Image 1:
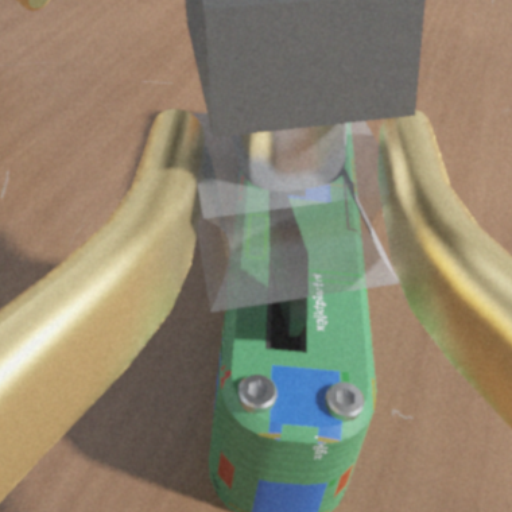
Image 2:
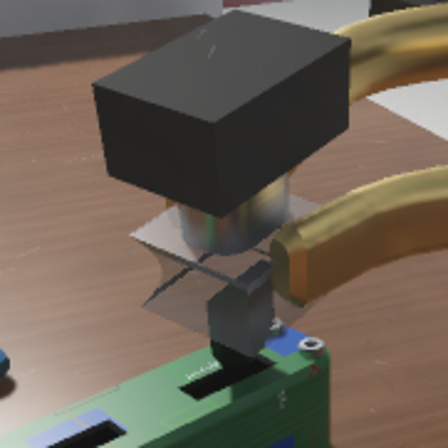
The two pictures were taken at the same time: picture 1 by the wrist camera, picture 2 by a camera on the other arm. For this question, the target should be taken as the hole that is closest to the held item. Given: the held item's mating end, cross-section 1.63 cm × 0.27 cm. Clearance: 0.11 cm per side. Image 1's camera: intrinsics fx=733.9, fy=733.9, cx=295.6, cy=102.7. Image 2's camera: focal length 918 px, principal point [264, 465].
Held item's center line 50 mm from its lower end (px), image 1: [285, 21]

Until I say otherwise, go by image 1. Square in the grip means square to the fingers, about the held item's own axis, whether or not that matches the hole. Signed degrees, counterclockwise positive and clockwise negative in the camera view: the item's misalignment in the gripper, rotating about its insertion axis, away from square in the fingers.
12°

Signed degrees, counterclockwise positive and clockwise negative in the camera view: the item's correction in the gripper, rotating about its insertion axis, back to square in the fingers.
-12°
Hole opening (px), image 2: [228, 375]
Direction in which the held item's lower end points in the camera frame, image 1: [0.00, 0.88, 0.47]
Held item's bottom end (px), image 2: [245, 359]
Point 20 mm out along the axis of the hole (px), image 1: [305, 211]
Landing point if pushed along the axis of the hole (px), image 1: [286, 320]
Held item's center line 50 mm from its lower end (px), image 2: [228, 117]
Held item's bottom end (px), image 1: [288, 313]

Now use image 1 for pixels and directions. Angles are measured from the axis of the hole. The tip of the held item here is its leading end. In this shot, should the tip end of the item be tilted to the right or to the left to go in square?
It should be tilted to the left.

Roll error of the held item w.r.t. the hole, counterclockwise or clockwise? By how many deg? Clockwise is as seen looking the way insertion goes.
Counterclockwise, 12 deg

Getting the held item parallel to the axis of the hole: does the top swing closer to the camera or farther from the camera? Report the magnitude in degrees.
Closer, 5 deg

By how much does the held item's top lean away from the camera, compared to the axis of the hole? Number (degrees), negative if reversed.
5
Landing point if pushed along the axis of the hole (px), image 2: [245, 367]
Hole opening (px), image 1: [287, 299]
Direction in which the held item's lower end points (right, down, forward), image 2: [0.04, 0.69, 0.72]
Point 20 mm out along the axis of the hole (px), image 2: [221, 282]

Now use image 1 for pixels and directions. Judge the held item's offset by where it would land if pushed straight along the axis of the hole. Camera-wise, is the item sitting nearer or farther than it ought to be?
nearer

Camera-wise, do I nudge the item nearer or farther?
farther

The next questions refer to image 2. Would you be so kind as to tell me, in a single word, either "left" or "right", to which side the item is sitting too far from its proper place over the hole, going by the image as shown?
right
